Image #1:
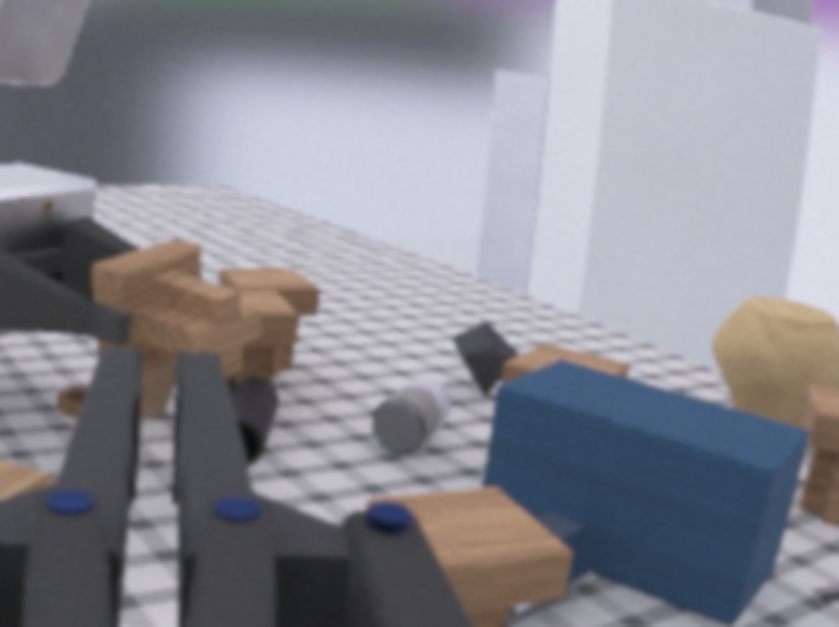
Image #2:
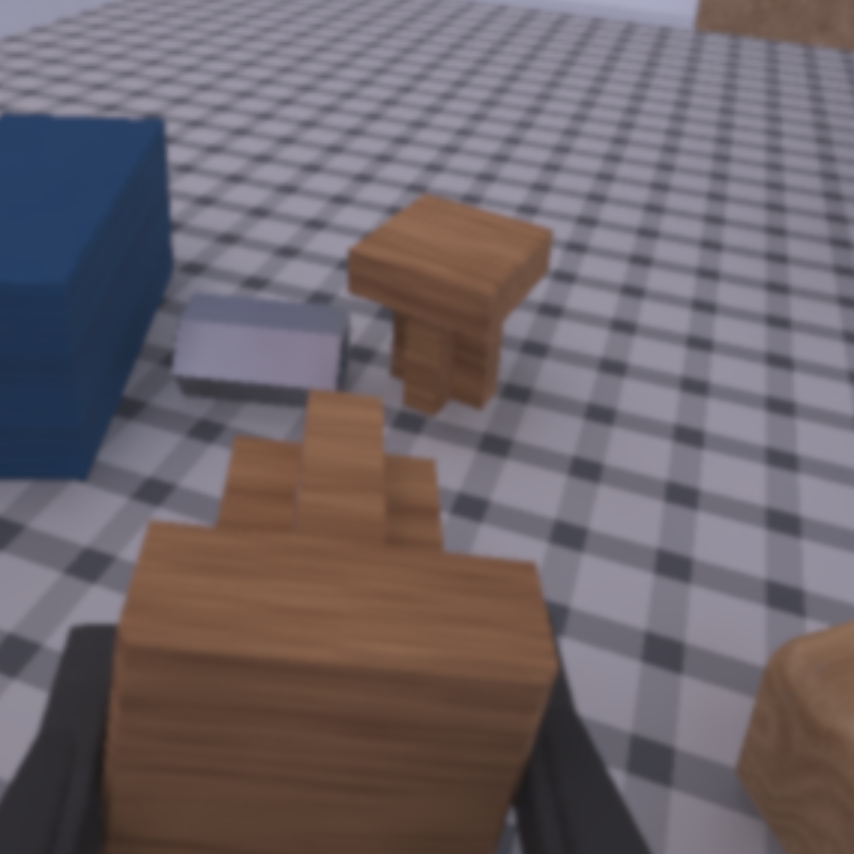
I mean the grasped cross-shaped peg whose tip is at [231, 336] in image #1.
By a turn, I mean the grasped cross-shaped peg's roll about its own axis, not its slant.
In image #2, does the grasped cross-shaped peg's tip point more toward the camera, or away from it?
away

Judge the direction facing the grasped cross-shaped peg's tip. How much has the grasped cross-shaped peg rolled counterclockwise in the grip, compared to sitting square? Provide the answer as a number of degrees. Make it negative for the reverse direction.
8
